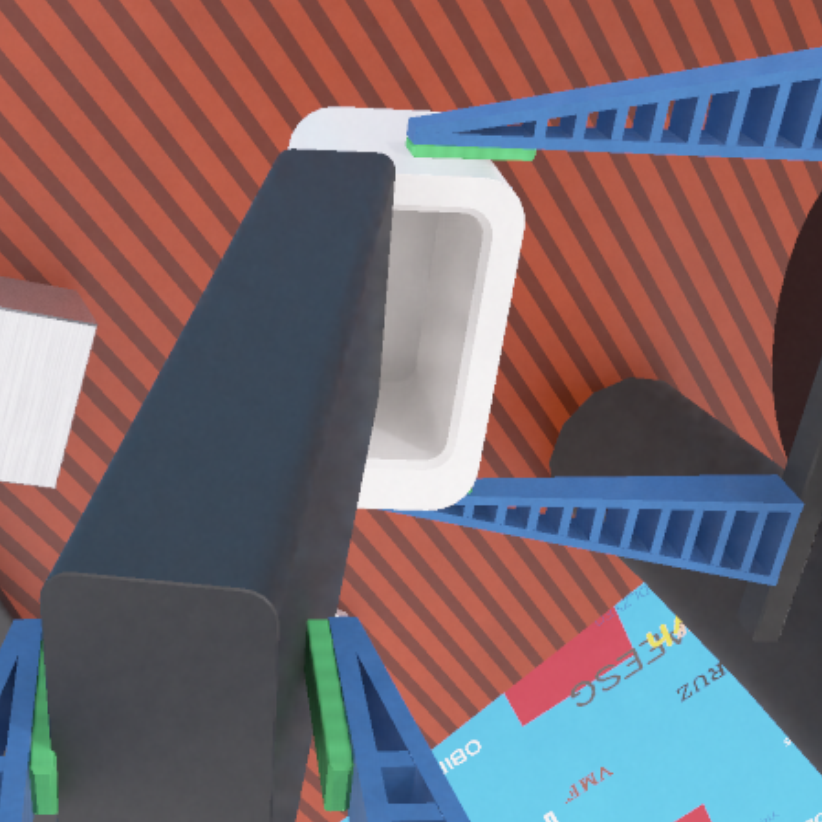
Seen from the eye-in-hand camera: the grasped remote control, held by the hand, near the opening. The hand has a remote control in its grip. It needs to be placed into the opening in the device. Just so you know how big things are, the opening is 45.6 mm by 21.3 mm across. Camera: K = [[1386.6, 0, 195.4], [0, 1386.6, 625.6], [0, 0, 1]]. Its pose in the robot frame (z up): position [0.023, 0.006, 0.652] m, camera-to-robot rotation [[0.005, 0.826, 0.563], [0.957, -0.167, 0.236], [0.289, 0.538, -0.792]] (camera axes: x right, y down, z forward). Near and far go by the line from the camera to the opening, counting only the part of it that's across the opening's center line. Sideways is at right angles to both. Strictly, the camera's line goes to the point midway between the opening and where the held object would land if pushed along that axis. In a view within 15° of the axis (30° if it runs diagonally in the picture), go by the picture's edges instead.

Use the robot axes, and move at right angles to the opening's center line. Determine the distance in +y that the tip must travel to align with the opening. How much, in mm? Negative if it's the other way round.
13.7

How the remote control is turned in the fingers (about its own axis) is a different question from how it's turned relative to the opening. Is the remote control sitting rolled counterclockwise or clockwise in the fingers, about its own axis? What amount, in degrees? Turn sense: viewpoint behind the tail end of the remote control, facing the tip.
Counterclockwise, 1°

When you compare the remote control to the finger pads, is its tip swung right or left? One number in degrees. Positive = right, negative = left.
12

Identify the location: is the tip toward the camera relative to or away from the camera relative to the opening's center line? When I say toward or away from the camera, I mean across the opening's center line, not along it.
Toward

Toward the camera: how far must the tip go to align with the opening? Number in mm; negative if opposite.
-16.7

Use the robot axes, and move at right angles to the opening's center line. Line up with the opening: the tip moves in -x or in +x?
+x

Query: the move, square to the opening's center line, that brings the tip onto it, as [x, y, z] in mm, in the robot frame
[12.2, 13.7, 3.7]

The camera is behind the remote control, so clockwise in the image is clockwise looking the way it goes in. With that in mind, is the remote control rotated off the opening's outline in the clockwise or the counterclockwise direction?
It's rotated off in the counterclockwise direction.

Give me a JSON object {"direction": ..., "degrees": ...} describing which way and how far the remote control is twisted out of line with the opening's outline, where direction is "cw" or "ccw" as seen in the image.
{"direction": "ccw", "degrees": 3}

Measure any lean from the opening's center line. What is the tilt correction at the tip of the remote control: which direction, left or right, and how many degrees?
Left, 11°

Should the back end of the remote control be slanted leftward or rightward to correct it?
It should be slanted rightward.

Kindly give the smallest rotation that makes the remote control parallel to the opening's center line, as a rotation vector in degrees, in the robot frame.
[-13, 1, 0]

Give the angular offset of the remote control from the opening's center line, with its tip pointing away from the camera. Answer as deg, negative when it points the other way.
6

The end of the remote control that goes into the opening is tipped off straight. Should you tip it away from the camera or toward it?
toward
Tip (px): (328, 285)
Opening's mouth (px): (404, 344)
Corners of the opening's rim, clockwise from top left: (359, 210), (488, 216), (445, 464), (329, 460)
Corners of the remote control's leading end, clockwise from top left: (274, 147), (397, 152), (377, 411), (267, 403)
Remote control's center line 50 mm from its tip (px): (288, 407)
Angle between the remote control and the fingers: 13°
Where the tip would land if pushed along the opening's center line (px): (326, 277)
